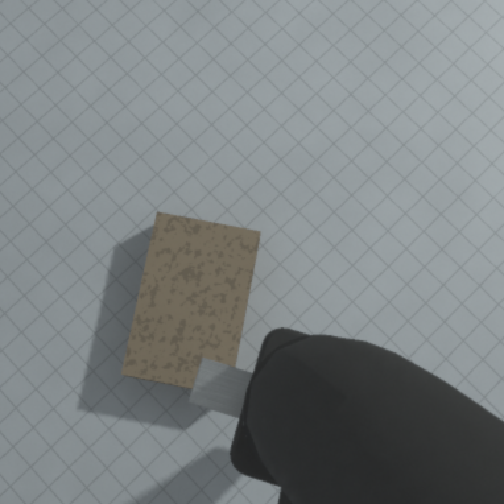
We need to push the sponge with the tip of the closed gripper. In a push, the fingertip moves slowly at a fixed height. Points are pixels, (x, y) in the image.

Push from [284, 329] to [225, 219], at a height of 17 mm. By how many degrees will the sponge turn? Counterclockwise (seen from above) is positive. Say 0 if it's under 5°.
25
